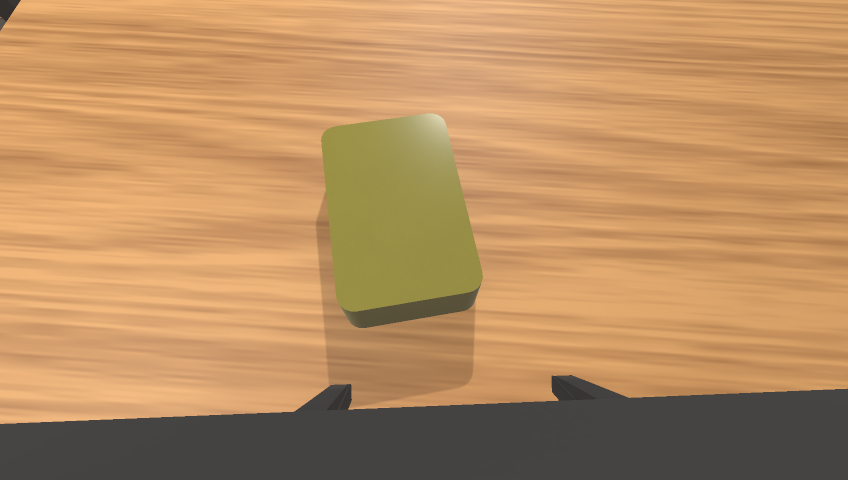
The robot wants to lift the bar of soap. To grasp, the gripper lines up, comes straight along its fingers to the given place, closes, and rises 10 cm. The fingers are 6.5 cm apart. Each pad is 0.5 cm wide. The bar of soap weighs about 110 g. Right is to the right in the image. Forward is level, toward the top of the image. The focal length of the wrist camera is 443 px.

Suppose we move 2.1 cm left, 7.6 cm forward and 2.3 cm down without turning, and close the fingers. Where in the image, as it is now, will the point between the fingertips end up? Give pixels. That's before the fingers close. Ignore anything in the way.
(397, 214)

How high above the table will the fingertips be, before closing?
1.5 cm

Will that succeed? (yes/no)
yes
